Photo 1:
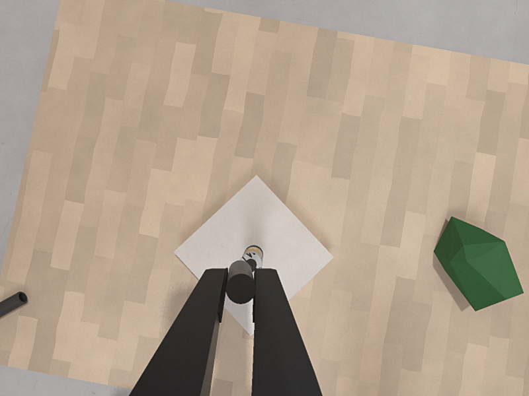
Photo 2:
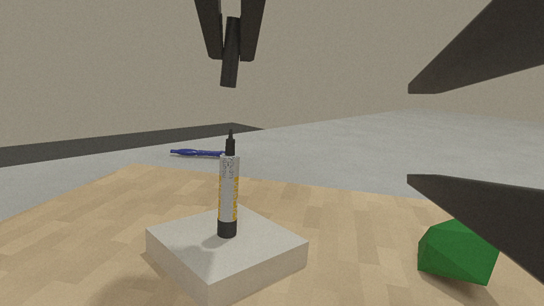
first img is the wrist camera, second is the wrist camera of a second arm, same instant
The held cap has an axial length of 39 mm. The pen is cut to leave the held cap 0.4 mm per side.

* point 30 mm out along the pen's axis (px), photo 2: [232, 77]
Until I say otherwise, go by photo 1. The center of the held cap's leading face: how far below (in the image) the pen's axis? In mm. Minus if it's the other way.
-2
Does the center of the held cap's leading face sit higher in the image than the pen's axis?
yes
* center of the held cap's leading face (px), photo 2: [227, 86]
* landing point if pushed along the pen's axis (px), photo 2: [226, 127]
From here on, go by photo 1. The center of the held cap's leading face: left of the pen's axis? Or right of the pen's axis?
left
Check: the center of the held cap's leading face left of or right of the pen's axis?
left
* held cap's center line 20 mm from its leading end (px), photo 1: [240, 279]
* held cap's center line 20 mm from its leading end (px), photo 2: [231, 52]
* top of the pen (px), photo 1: [249, 268]
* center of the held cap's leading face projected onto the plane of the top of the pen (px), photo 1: [243, 264]
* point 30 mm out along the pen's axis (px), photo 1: [246, 278]
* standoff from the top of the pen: 25 mm
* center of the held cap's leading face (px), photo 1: [240, 271]
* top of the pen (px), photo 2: [230, 128]
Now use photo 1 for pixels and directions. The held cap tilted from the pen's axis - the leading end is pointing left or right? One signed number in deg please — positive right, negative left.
-4
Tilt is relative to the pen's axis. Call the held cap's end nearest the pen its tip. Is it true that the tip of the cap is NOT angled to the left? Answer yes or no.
no
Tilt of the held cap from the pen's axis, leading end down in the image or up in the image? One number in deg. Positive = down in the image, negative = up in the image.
0
